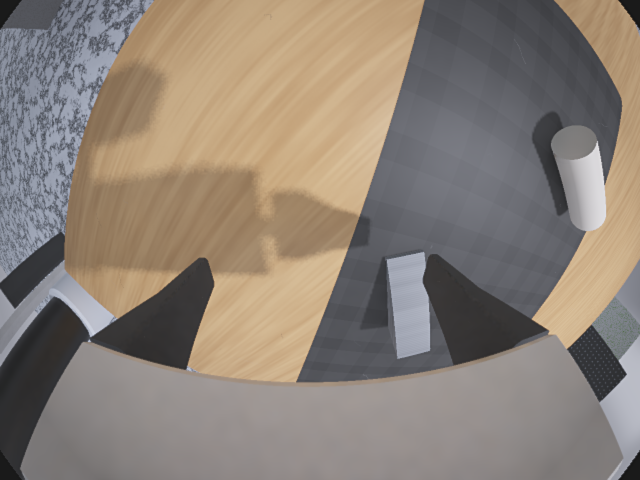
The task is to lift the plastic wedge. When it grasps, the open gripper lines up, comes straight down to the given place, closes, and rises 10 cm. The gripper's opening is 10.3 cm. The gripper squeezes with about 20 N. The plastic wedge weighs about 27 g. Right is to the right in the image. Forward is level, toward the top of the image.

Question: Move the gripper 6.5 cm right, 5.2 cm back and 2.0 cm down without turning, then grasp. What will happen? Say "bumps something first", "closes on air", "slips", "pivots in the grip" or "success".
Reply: success

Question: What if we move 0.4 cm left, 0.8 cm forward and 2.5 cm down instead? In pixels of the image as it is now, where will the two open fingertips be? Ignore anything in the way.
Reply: (218, 233) and (404, 230)

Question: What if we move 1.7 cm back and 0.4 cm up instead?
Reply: (217, 303) and (419, 300)

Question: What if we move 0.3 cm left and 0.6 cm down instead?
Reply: (210, 264) and (415, 261)
